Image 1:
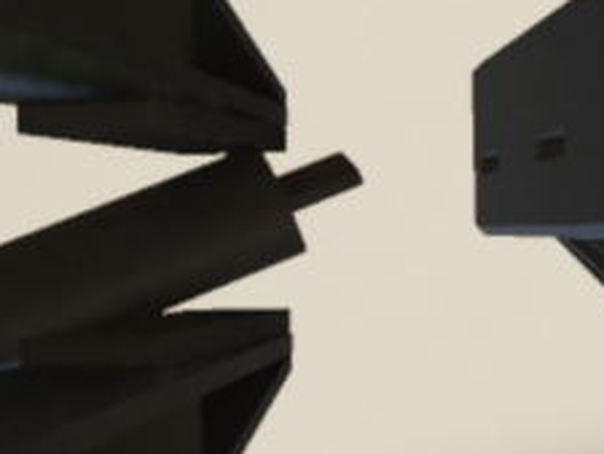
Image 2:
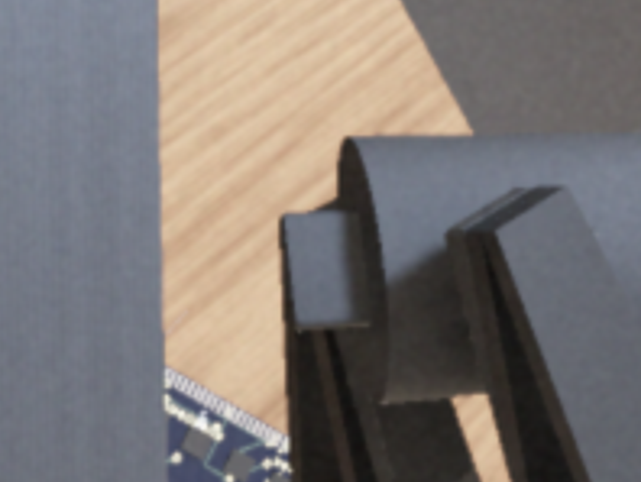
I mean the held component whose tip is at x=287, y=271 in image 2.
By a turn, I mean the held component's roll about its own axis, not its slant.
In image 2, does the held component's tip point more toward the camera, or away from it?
toward
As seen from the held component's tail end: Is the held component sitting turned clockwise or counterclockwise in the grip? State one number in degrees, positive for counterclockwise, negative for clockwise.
-14.7
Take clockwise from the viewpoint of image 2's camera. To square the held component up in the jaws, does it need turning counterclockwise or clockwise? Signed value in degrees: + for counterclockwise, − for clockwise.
-14.7
